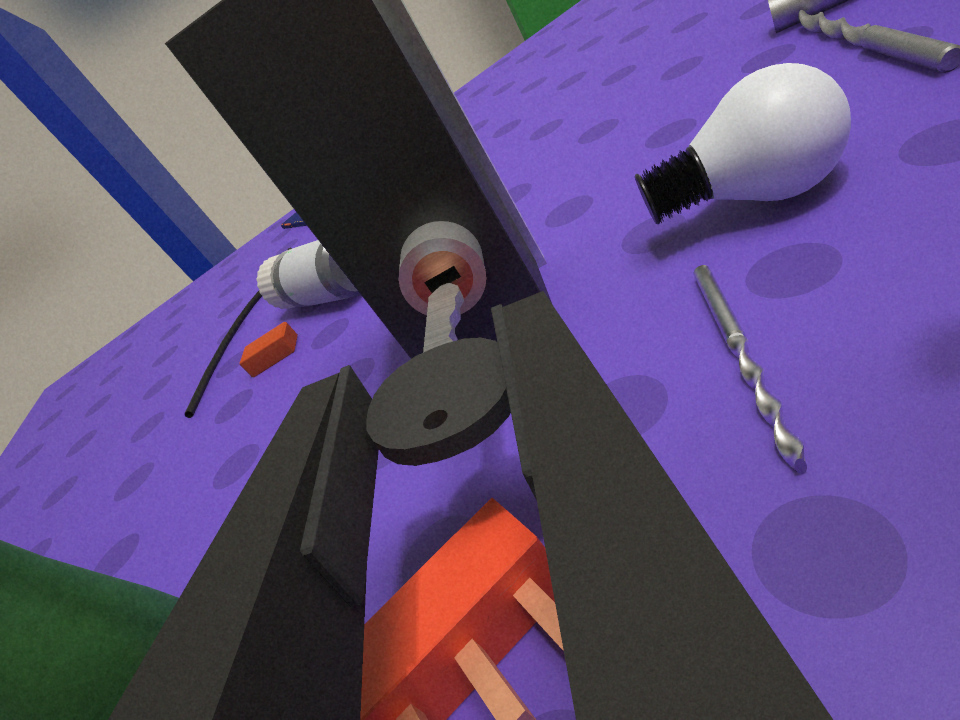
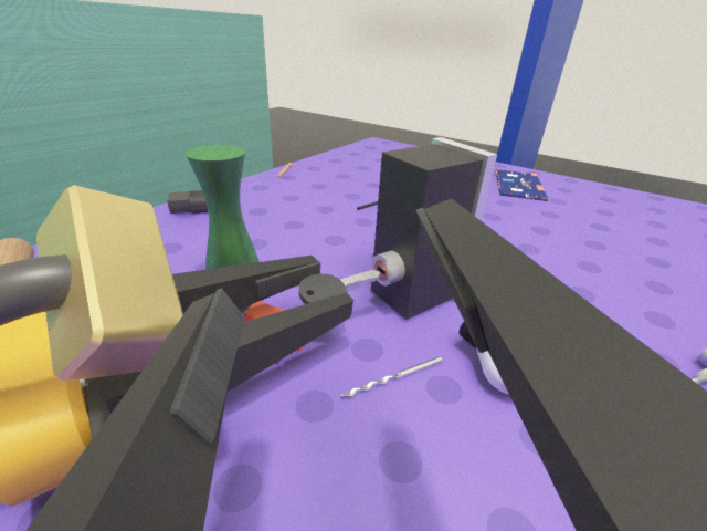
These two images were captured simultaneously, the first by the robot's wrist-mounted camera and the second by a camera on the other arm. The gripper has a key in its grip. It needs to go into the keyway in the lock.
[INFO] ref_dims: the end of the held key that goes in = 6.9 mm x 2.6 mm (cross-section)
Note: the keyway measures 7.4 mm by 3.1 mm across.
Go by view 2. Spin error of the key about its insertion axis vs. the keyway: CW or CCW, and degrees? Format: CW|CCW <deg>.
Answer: CW 7
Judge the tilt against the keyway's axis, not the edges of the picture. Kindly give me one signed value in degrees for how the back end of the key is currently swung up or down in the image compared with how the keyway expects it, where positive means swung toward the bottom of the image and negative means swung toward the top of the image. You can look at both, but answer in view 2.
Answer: -2°
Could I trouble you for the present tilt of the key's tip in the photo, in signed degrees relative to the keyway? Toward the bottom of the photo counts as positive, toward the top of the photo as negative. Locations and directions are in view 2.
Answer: +2°
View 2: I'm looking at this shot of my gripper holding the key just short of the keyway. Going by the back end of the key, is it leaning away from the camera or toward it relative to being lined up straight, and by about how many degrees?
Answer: Away from the camera, 3°
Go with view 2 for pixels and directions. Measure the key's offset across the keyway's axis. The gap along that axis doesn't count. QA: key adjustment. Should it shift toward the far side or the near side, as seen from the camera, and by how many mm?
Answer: Near side, 1 mm
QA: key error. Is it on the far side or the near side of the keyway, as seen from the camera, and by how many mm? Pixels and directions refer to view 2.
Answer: Far side, 1 mm
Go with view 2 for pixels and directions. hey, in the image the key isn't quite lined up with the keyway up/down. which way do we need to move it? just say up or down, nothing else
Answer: up
